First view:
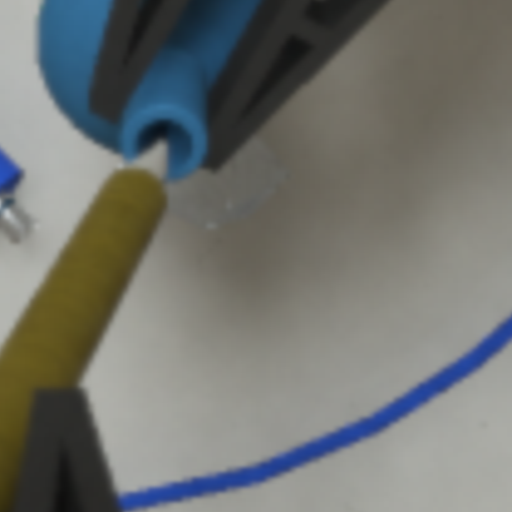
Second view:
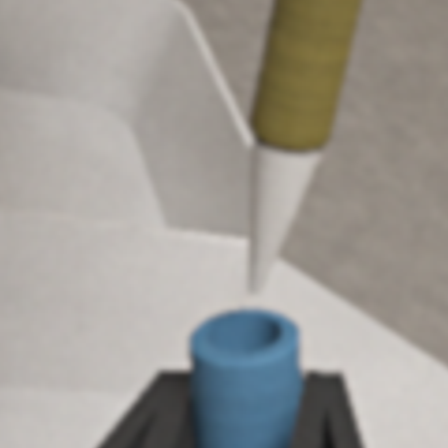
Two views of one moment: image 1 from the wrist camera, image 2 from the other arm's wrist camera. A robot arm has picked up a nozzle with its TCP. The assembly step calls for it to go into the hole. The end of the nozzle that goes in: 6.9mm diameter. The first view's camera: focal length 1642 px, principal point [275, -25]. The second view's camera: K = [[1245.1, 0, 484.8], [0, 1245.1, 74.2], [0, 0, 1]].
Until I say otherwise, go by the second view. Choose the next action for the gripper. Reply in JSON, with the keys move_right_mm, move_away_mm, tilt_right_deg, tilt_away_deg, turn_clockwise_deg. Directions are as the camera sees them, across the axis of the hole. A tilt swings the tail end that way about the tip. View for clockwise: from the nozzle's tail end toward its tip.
{"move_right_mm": -1.1, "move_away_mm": 2.9, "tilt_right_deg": -12, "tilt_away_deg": 5, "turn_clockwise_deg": 0}
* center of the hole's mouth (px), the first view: [163, 145]
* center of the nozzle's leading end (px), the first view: [162, 147]
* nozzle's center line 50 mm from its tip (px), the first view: [67, 317]
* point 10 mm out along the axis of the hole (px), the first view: [162, 184]
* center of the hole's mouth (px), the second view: [245, 333]
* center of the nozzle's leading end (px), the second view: [254, 291]
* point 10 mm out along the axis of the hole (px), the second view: [242, 245]
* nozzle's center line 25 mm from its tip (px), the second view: [304, 63]
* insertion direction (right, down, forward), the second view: [-0.03, 0.95, 0.31]
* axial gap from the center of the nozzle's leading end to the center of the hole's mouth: 6.2 mm
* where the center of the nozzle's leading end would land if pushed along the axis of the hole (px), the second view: [256, 347]
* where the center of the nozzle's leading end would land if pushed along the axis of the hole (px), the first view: [163, 124]
